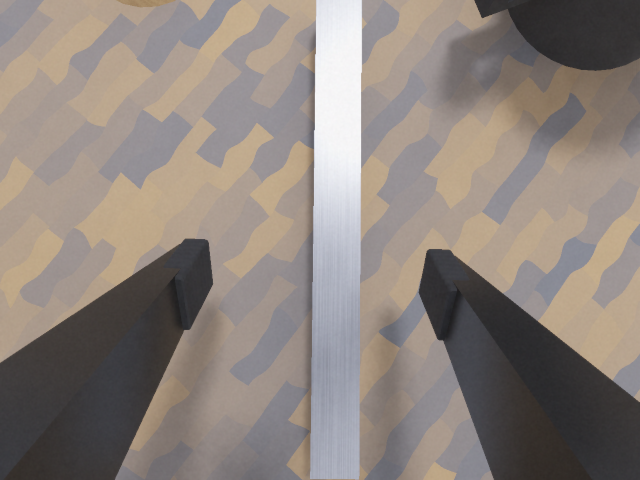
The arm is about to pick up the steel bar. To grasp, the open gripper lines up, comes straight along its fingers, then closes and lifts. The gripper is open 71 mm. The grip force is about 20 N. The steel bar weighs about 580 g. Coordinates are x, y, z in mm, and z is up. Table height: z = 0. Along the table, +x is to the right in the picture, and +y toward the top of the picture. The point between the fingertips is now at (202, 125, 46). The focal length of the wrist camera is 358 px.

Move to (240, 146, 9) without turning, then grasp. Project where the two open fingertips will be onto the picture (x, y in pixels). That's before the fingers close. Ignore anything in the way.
(324, 215) and (483, 222)

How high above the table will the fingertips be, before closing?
9 mm

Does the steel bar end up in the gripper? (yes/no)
no

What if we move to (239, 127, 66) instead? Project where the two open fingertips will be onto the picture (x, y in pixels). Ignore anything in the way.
(324, 255) and (574, 266)
